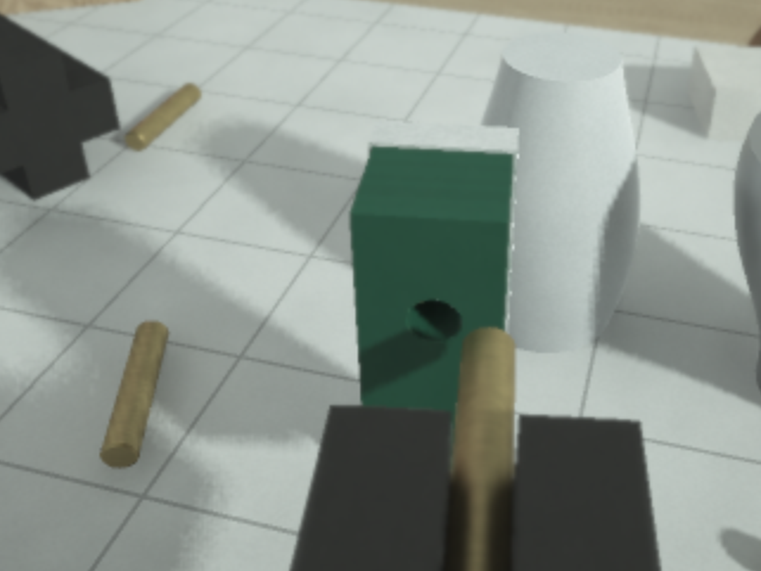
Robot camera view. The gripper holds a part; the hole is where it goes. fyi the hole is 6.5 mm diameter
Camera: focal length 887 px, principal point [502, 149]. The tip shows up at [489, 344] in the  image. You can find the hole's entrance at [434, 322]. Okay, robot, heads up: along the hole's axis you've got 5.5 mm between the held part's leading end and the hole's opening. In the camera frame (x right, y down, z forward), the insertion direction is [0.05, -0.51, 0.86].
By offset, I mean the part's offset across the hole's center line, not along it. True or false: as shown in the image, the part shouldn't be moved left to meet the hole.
False
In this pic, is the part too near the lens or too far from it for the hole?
Too near
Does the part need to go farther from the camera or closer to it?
Farther from the camera, by 2.5 mm.
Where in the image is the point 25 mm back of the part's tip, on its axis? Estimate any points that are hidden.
[478, 540]
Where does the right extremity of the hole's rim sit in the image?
[460, 325]
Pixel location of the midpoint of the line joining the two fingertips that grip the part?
[482, 477]
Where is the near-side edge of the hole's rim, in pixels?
[436, 301]
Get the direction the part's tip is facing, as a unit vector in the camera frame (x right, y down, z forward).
[0.02, -0.52, 0.85]
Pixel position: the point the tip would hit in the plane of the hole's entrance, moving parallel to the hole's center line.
[491, 313]
